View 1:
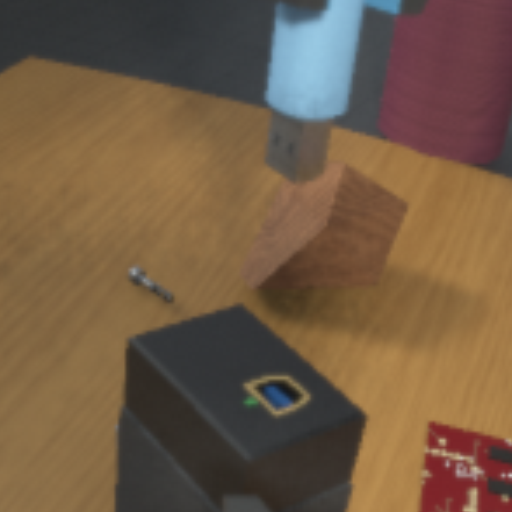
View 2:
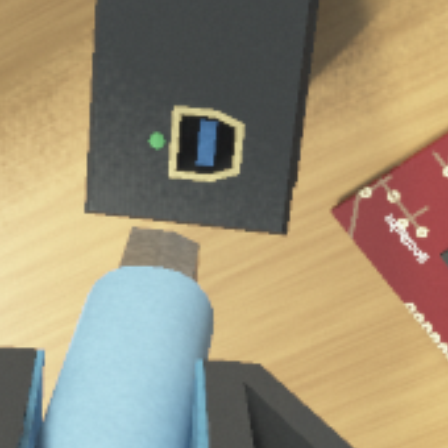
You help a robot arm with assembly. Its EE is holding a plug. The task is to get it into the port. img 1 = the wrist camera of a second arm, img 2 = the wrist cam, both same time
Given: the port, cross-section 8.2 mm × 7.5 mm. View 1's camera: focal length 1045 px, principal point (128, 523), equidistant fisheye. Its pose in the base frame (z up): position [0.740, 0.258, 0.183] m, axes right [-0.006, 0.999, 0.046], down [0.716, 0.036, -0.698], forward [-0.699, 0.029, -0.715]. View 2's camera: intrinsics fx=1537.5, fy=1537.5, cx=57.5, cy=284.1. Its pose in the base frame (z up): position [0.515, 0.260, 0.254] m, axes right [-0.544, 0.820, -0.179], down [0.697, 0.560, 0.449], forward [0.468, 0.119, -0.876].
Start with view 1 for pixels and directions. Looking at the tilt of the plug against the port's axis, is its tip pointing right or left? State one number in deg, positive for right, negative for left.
-0.2
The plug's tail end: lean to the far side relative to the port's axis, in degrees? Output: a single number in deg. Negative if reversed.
-0.5
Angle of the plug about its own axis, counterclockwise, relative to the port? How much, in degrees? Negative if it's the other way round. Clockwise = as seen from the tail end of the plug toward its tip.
0.7
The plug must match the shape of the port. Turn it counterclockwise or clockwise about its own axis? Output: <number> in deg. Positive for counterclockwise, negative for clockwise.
-0.7
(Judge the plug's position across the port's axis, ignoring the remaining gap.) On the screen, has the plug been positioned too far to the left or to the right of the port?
It has been positioned too far to the left.
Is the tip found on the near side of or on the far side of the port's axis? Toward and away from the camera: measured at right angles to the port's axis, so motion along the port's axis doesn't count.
Far side
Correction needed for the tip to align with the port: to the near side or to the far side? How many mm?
Near side, 3 mm
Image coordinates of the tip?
(296, 171)
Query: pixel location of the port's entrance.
(279, 393)
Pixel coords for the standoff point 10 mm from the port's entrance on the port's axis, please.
(287, 350)
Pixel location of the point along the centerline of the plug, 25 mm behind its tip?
(317, 30)
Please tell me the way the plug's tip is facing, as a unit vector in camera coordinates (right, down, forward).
[-0.05, 0.69, 0.72]
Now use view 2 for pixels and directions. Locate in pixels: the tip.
(164, 263)
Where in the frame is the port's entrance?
(206, 145)
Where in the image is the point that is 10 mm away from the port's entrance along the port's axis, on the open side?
(198, 174)
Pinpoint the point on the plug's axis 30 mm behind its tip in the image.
(123, 411)
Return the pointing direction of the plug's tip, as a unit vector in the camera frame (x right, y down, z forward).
[0.18, -0.46, 0.87]
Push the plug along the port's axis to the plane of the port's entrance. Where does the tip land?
(204, 115)
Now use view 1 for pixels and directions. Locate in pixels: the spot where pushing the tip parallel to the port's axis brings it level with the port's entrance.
(263, 381)
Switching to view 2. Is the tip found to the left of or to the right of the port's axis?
Left
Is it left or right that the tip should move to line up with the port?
Right
